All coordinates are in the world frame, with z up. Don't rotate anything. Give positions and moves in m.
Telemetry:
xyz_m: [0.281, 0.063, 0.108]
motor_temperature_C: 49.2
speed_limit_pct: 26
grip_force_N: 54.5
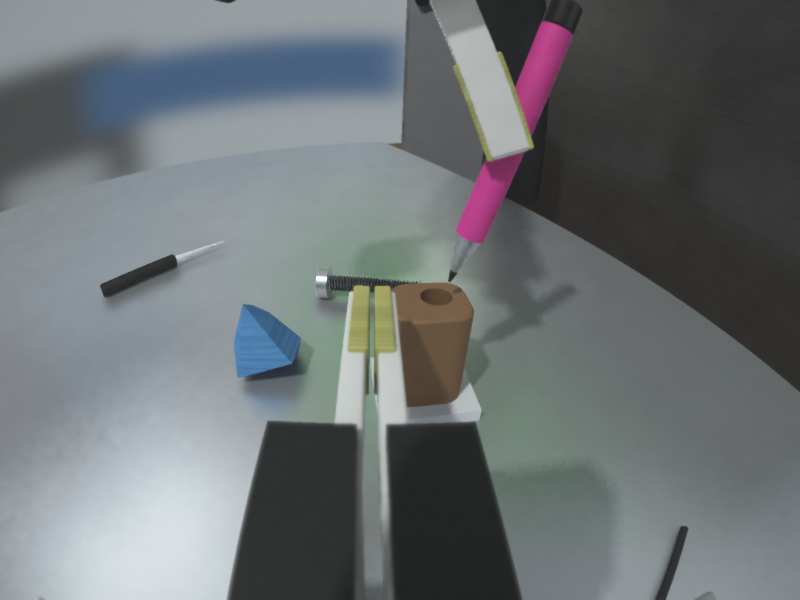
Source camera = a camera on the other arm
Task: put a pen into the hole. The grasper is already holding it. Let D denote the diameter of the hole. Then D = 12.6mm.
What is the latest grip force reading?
54.5 N
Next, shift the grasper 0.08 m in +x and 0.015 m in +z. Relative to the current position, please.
[0.080, 0.000, 0.015]
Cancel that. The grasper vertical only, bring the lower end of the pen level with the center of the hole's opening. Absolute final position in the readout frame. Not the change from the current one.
[0.281, 0.063, 0.101]
